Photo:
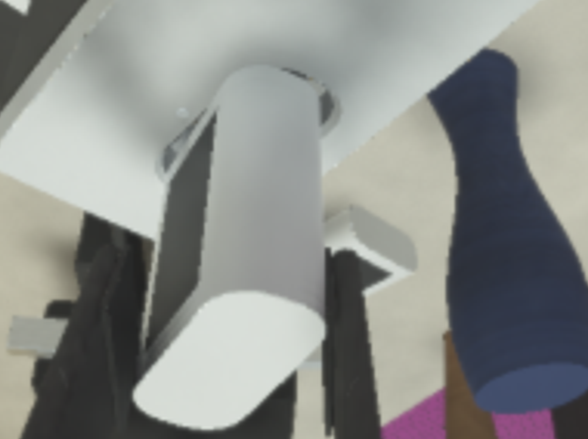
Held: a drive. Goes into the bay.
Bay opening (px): [244, 142]
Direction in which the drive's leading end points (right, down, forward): [0.00, -0.54, 0.84]
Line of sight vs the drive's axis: 42 degrees
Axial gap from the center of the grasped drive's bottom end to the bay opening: 2 mm
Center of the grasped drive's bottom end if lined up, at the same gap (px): [244, 152]
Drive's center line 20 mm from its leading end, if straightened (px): [236, 237]
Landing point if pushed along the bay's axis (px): [239, 135]
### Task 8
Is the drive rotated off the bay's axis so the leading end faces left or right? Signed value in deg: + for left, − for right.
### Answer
-1
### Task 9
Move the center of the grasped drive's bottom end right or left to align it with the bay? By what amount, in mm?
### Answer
1 mm right
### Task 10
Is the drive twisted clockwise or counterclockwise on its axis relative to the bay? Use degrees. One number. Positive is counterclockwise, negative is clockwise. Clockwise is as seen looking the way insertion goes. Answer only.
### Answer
9
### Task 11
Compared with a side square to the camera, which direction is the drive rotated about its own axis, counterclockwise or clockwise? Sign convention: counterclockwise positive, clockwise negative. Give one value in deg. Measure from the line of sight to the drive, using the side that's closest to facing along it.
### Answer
-23
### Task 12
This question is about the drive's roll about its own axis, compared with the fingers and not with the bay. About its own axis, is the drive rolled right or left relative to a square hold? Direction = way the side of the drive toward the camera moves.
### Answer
Right
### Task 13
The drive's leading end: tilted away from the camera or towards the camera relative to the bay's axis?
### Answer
Away
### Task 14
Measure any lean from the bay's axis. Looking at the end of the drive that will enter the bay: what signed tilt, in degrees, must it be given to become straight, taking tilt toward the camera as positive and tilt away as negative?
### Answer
7°
